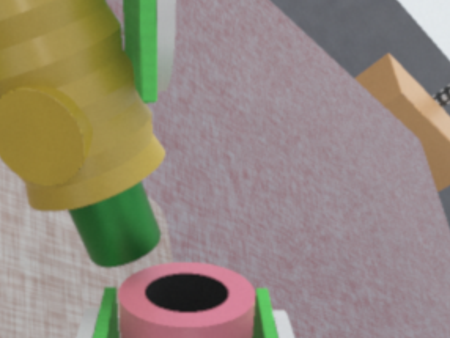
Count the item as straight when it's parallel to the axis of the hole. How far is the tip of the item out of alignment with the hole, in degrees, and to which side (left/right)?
18.5 degrees, right

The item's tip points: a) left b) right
b

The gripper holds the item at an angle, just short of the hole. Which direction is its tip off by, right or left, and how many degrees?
Right, 18.5 degrees

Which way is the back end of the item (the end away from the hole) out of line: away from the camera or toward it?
Toward it

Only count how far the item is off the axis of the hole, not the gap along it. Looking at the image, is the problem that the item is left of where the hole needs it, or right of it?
It's left of it.

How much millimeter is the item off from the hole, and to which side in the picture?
10 mm to the left

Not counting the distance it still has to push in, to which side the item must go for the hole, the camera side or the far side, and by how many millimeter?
To the camera side, 9 mm.
